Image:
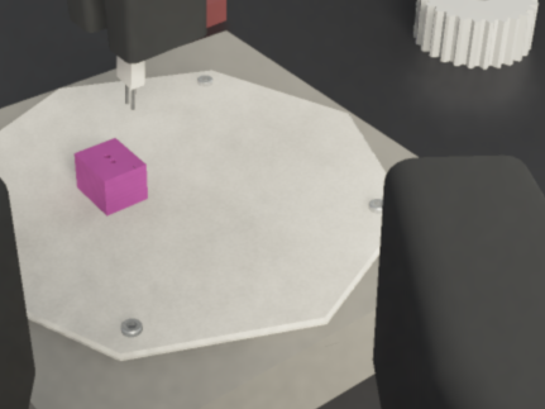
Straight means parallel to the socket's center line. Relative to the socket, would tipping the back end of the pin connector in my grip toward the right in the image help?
No
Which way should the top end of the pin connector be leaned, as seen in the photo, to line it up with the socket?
Left
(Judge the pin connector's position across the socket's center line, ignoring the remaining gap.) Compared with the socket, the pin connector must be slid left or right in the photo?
Left
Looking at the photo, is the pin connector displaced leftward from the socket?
No
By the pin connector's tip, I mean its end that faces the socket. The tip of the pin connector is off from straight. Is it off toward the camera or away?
away
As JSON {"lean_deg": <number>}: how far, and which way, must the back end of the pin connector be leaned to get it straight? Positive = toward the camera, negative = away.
{"lean_deg": -5}
